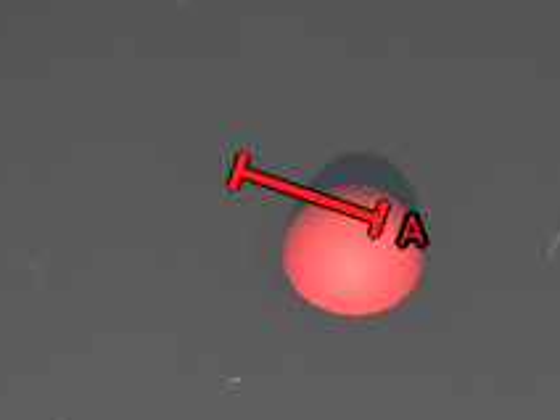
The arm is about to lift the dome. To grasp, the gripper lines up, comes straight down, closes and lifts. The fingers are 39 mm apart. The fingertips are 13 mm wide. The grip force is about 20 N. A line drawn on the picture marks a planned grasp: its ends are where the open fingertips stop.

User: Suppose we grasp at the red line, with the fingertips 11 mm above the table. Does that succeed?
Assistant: No.
